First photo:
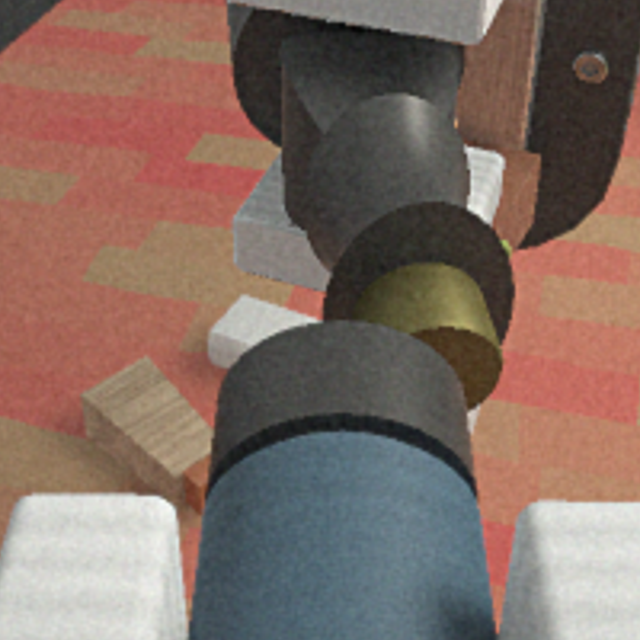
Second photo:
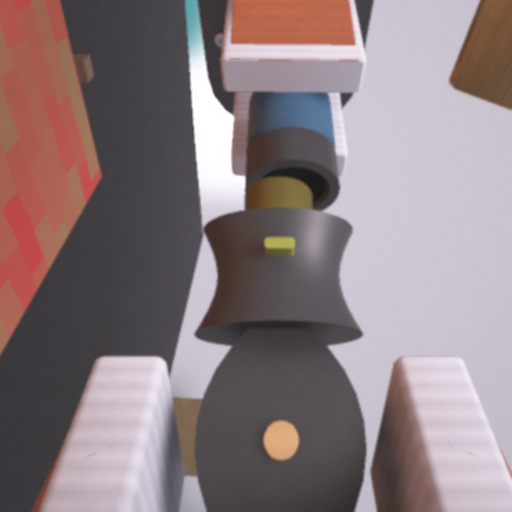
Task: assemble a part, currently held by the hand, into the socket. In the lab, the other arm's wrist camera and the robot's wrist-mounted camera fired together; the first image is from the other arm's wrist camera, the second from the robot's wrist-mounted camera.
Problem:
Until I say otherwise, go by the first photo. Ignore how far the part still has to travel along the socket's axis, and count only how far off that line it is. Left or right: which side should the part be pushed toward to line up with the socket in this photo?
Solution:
left
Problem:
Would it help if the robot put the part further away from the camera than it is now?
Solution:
No
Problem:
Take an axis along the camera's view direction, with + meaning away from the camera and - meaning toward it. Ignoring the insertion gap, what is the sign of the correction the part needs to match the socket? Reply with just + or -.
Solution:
-
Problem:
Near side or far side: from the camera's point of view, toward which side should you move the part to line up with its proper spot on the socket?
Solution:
Near side
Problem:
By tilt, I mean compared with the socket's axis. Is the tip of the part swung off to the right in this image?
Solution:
Yes.
